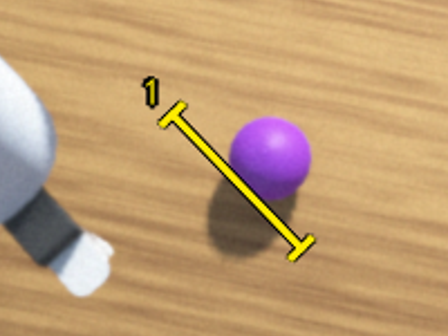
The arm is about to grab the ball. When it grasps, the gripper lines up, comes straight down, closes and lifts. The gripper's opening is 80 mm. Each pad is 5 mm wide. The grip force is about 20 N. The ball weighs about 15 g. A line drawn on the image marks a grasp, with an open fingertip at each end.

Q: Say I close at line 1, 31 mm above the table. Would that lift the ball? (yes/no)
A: no
